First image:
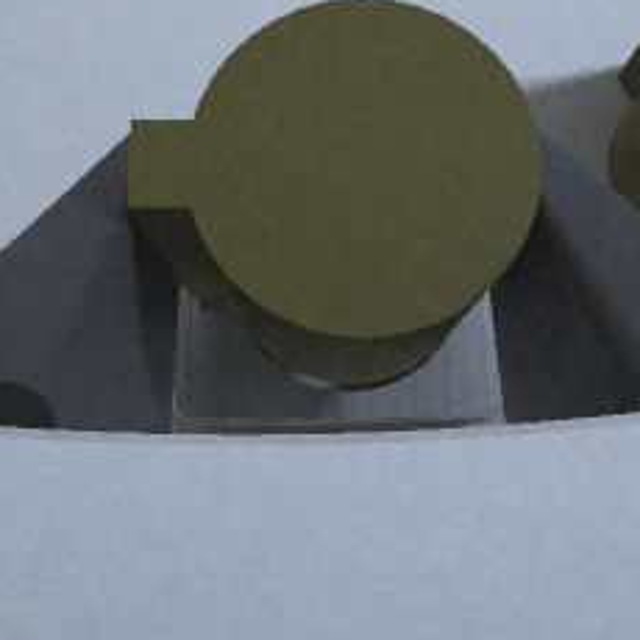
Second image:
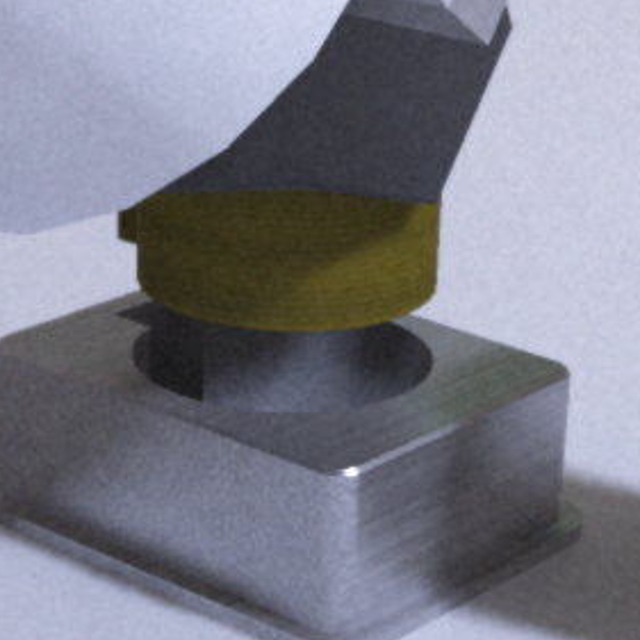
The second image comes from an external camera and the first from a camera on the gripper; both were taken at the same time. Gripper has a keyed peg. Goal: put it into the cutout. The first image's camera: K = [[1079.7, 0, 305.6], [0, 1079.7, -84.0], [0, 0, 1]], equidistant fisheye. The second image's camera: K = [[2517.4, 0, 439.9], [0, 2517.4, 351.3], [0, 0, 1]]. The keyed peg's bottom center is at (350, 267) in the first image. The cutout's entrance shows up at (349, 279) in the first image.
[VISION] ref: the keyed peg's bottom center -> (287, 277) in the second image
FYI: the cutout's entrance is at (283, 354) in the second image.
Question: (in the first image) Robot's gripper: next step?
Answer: It's lined up and straight, so slide it straight in.

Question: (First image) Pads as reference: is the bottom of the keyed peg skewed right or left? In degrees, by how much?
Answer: Left, 1 deg
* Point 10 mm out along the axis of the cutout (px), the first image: (351, 263)
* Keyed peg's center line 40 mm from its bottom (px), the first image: (364, 164)
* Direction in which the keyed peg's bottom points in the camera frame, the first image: [0.01, 0.49, 0.87]
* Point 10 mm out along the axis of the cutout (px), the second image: (286, 242)
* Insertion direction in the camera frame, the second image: [-0.05, 0.93, 0.36]
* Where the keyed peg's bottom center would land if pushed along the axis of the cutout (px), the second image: (284, 353)
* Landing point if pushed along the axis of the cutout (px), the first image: (349, 278)
